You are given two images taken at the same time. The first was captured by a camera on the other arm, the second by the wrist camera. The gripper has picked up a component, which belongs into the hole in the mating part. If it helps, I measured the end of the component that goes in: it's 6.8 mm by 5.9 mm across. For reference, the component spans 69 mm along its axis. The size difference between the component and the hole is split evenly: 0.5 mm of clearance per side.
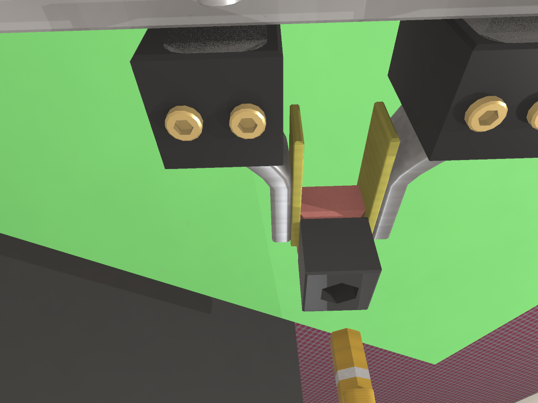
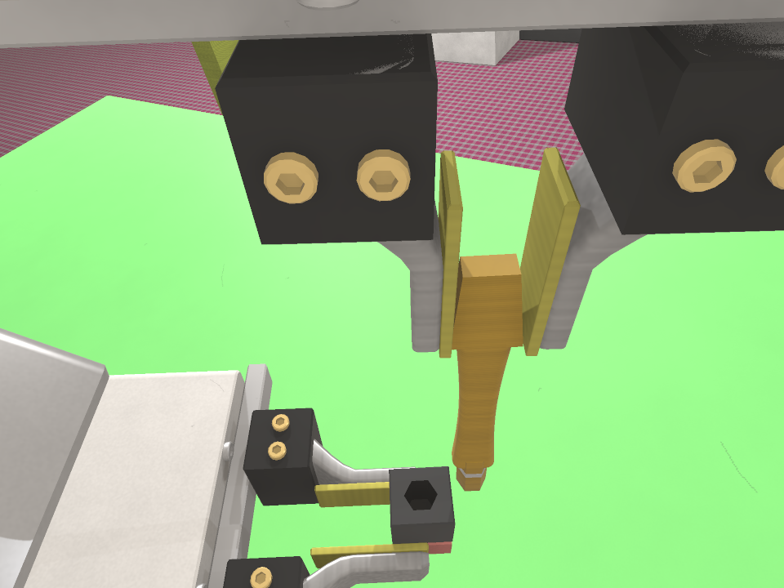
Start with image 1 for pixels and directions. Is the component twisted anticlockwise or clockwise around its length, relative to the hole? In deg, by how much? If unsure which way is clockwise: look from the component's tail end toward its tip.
clockwise, 2 degrees
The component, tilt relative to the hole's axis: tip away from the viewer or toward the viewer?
away
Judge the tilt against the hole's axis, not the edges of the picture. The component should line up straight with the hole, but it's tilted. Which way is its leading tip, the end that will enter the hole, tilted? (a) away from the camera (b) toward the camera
a
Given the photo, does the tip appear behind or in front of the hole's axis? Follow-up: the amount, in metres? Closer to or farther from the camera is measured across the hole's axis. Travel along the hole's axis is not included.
behind, 0.0119 m
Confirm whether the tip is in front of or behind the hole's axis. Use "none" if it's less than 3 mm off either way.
behind
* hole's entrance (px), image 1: [339, 293]
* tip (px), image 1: [344, 335]
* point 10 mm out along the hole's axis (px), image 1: [348, 346]
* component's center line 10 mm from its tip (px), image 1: [353, 386]
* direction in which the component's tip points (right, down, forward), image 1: [-0.03, -0.69, 0.72]
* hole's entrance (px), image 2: [420, 494]
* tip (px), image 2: [470, 478]
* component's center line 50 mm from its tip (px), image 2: [482, 349]
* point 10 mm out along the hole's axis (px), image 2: [421, 477]
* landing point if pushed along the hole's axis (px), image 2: [469, 484]
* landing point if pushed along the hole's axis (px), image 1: [342, 320]
